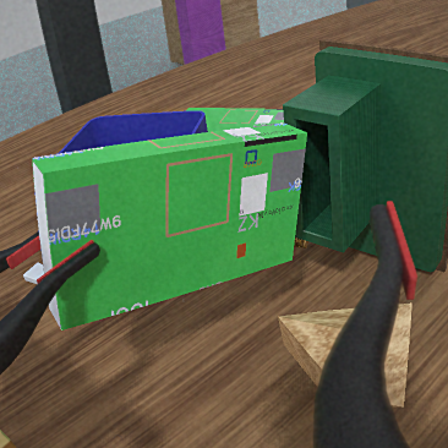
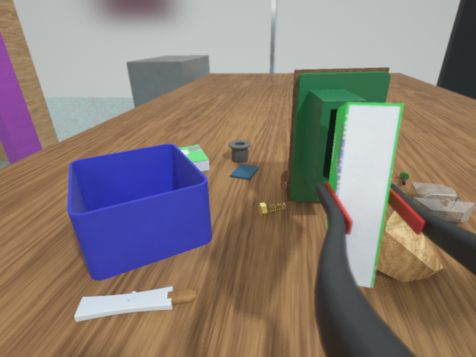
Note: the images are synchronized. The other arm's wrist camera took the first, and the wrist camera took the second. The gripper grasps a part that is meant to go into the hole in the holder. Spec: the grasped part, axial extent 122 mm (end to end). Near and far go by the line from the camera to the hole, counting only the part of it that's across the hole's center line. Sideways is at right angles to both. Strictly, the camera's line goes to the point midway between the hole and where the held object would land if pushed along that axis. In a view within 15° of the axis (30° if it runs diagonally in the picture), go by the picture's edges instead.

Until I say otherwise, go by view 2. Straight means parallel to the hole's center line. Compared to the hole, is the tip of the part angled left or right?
Right.
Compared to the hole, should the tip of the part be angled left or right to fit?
Left.
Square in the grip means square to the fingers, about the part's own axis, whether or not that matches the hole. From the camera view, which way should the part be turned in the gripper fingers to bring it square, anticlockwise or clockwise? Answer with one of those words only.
anticlockwise
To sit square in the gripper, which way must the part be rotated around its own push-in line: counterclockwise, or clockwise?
It must be rotated counterclockwise, by 2 degrees.
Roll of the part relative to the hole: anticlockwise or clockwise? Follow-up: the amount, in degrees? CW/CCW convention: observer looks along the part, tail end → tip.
1° clockwise
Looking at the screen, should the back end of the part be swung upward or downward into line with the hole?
downward
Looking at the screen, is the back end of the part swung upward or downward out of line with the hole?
upward
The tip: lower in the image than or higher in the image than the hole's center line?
higher
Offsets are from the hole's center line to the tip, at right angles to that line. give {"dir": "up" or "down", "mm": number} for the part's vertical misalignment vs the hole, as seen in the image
{"dir": "up", "mm": 5}
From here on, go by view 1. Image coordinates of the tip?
x=288, y=193
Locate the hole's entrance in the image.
x=314, y=182
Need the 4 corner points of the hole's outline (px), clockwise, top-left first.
x=294, y=120, x=326, y=126, x=331, y=239, x=303, y=230
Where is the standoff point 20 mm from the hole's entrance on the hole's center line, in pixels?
x=293, y=201
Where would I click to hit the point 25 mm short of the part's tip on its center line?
x=247, y=202
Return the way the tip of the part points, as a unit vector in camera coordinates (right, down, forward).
[0.76, -0.18, 0.63]
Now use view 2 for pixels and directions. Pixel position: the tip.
x=344, y=155
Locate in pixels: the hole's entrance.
x=337, y=150
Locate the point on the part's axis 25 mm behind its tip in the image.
x=345, y=159
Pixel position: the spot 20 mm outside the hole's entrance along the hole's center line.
x=345, y=160
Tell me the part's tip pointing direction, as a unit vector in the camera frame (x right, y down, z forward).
[0.30, -0.21, 0.93]
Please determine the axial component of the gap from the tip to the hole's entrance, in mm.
21
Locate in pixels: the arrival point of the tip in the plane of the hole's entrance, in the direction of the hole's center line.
x=335, y=145
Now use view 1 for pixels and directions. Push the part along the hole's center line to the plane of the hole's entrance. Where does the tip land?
x=310, y=173
